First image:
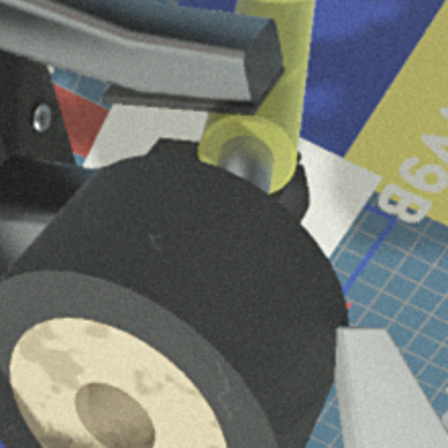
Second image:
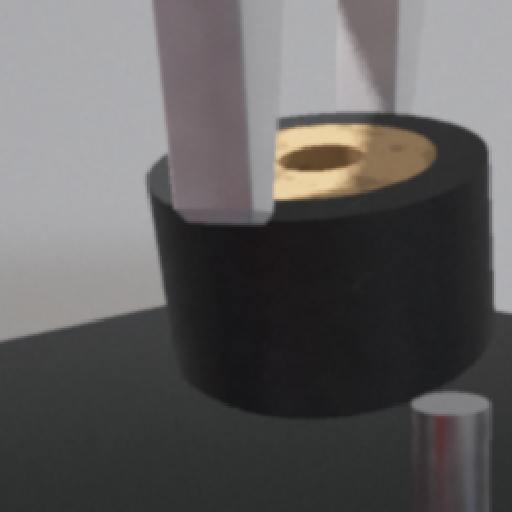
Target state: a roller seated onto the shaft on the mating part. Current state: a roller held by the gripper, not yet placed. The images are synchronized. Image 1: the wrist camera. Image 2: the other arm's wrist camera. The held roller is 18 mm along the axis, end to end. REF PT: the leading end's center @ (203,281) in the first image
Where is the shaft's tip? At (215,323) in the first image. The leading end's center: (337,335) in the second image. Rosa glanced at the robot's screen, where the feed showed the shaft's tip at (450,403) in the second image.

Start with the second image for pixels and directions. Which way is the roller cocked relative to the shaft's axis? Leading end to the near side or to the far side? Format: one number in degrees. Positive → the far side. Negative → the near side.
16
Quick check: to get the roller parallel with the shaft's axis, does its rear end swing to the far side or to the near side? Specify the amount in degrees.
far side, 16°
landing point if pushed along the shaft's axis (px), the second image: (337,397)
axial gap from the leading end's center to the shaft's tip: 6.1 mm
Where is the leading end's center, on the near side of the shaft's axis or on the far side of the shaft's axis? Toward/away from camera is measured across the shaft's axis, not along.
far side
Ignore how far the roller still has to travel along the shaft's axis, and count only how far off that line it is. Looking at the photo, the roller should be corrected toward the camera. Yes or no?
Yes
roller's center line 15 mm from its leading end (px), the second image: (323,189)
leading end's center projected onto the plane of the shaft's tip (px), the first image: (212,240)
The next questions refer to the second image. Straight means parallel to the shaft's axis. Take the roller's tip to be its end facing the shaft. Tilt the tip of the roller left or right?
Left
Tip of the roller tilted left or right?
Right
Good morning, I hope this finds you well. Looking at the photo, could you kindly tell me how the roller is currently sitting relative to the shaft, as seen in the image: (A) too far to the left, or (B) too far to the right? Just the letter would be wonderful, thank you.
A
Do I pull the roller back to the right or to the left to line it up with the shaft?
right
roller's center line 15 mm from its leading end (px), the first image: (131,393)
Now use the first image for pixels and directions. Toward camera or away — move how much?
10.9 mm away from the camera.
